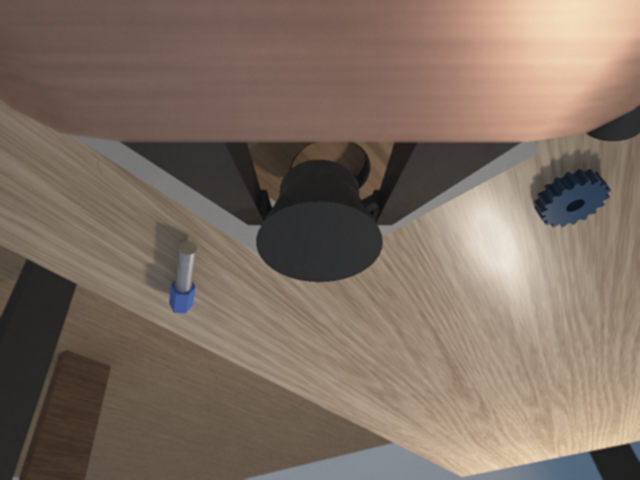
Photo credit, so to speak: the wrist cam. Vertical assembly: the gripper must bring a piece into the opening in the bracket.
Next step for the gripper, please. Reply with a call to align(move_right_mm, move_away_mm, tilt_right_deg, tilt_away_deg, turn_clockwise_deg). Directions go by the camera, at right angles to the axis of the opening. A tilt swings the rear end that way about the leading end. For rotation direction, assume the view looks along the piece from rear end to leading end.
align(5.2, 0.8, 6, 1, 0)

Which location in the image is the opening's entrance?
(330, 172)

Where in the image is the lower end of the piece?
(319, 188)

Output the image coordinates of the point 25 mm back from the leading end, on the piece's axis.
(319, 239)

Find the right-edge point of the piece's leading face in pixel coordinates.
(356, 185)

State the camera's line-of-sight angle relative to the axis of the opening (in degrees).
41°

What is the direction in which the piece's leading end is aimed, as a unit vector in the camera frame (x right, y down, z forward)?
[0.00, -0.77, 0.64]

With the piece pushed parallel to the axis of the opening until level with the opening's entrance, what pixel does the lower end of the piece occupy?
(316, 173)

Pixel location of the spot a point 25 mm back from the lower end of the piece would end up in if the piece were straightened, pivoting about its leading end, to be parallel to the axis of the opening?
(327, 239)

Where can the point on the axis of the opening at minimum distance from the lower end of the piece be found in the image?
(333, 188)
